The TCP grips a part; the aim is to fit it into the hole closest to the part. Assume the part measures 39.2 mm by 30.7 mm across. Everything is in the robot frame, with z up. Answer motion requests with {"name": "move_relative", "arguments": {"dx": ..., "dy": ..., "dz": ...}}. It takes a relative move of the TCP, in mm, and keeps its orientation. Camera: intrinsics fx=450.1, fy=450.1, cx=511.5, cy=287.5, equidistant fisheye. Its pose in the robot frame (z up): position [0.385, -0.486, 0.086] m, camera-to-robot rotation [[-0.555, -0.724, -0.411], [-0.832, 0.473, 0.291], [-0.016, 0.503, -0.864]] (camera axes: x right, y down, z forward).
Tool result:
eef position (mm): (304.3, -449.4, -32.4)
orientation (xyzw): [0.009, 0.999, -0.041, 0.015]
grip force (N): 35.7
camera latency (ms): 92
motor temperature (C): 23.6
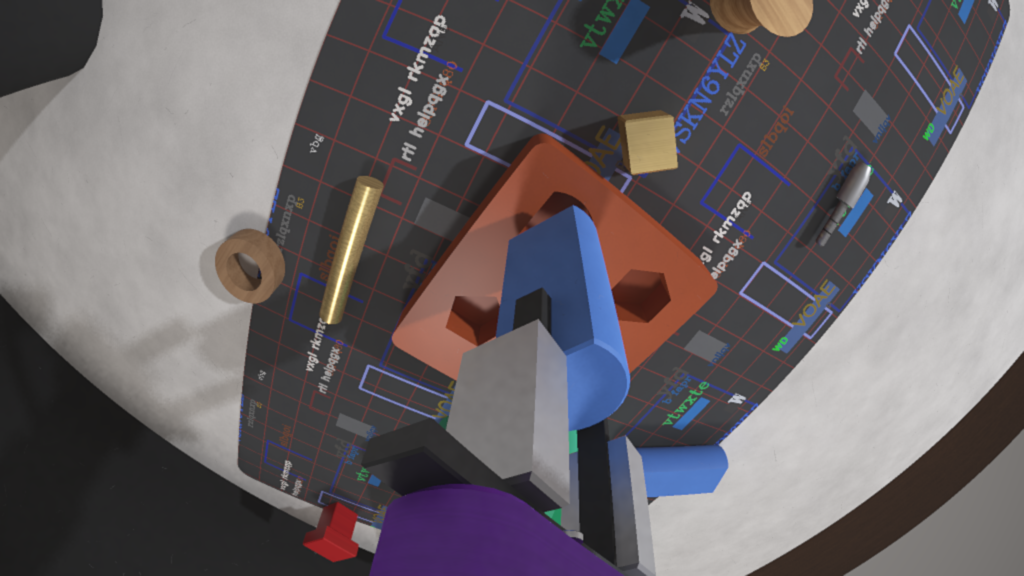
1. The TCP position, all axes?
(304.3, -449.4, -32.4)

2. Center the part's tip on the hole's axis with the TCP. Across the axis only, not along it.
{"name": "move_relative", "arguments": {"dx": 0.1, "dy": 0.1, "dz": 0.0}}
